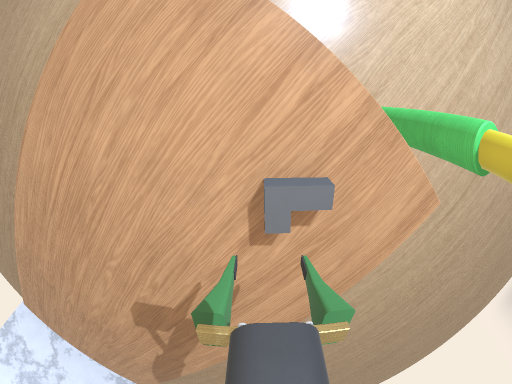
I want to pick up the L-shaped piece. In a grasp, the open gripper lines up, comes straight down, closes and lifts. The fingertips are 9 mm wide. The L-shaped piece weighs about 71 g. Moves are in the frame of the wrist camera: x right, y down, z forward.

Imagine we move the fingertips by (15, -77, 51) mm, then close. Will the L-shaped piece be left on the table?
Yes.

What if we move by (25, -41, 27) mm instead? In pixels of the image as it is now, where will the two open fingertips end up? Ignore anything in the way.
(266, 206) and (322, 206)

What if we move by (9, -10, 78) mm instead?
(251, 231) and (295, 231)

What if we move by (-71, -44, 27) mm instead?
(167, 203) and (219, 204)

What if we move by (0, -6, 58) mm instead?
(241, 237) and (290, 237)

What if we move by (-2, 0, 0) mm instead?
(234, 259) and (297, 259)

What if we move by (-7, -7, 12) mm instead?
(230, 247) and (290, 248)

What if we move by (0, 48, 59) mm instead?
(242, 284) and (288, 284)

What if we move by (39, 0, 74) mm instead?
(277, 240) and (321, 239)
